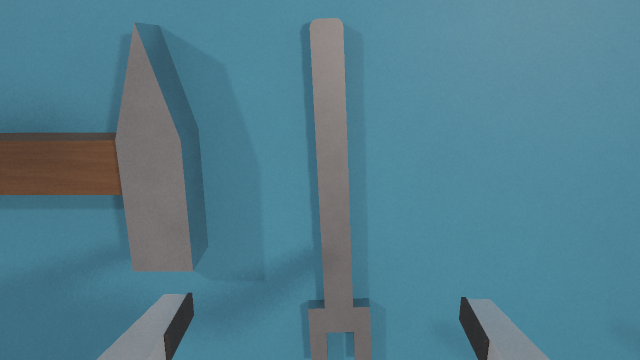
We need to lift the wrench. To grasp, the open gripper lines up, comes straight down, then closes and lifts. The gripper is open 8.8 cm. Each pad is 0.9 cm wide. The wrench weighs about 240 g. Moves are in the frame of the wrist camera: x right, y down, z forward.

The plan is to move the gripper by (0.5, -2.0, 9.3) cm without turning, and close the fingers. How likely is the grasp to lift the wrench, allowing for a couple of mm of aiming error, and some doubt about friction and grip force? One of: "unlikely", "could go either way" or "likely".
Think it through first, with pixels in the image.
Open fingertips: (250, 219) and (414, 221)
Their height above the table: 0.5 cm
Way in: clear.
The fingers overlap it by 0.4 cm from their tips.
Width at the pads: 1.5 cm
Once gripped, the pads press on it head-on.
Weight: about 240 g
Center of mass: (335, 222), 0.1 cm horizontally from the middle of where it's gripped
The pads can hold that.
Answer: likely

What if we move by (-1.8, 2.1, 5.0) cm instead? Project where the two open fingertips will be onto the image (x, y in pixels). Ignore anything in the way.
(184, 320) and (383, 323)

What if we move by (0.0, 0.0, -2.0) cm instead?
(174, 322) and (480, 327)
